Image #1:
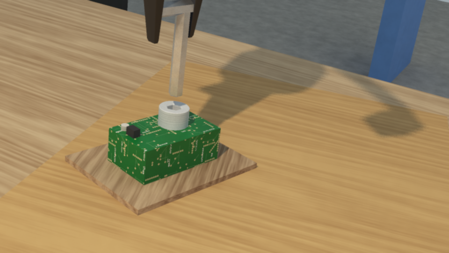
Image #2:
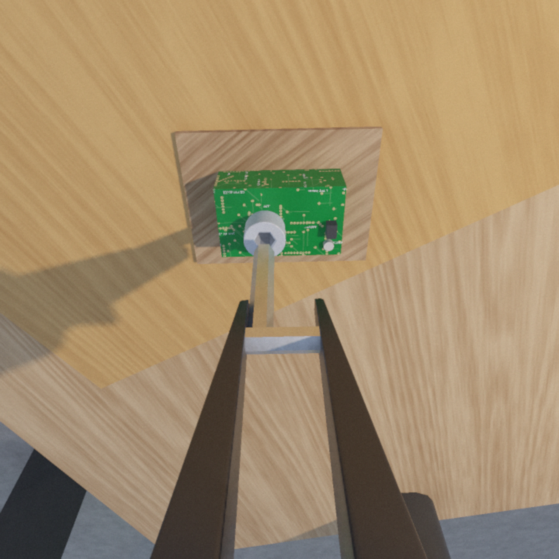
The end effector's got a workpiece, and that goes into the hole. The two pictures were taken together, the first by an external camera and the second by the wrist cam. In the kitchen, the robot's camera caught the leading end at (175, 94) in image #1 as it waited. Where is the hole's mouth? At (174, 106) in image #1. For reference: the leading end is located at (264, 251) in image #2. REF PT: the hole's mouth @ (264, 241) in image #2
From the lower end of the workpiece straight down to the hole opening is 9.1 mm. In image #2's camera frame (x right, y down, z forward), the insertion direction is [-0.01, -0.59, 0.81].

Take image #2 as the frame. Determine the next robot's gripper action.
It's lined up and straight, so slide it straight in.
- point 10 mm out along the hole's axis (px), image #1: (175, 93)
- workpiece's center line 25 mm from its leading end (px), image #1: (178, 60)
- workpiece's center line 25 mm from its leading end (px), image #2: (262, 281)
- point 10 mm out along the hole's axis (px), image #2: (264, 251)
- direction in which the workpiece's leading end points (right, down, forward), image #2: [-0.01, -0.59, 0.81]
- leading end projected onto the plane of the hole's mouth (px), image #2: (264, 241)
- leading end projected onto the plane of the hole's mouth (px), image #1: (174, 106)
